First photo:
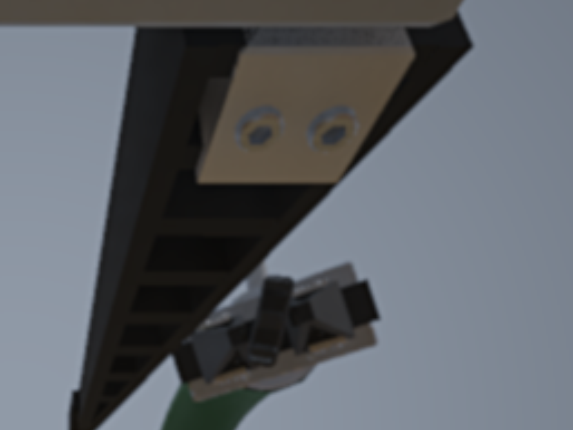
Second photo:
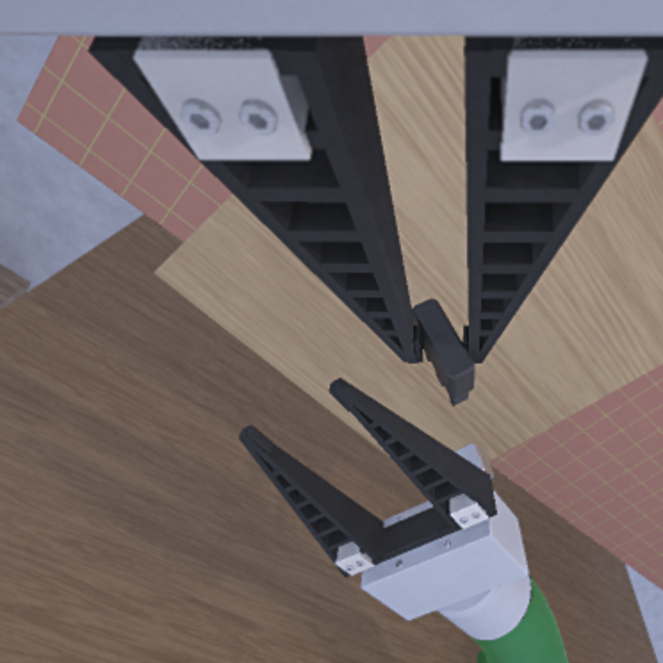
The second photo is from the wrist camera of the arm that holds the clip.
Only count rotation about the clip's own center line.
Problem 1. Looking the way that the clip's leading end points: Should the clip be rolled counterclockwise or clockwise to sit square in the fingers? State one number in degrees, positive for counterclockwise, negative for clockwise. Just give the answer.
-29

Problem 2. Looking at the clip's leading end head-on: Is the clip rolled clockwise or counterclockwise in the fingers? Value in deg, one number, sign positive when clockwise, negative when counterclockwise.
29
